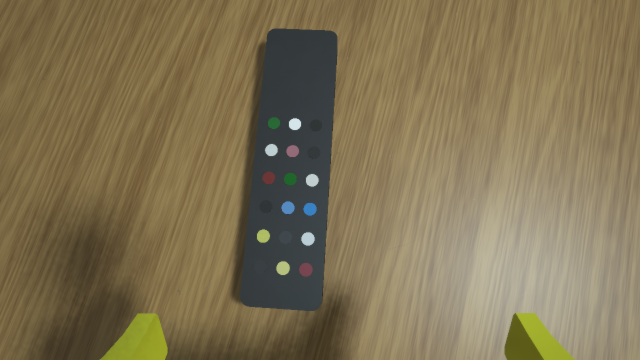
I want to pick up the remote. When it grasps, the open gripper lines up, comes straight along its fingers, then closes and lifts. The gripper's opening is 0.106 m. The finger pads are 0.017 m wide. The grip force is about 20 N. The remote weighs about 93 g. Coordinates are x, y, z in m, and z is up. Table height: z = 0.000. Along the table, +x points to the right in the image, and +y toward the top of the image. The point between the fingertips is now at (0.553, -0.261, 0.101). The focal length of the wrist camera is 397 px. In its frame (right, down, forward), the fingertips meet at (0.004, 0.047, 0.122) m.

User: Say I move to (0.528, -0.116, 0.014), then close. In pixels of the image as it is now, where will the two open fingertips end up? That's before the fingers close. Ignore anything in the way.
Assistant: (201, 54) and (377, 50)

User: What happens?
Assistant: It's held firmly, and lifts cleanly.

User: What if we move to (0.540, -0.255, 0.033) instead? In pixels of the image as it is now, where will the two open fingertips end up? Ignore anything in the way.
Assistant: (195, 296) and (417, 295)

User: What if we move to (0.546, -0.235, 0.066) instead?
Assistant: (185, 250) and (445, 249)
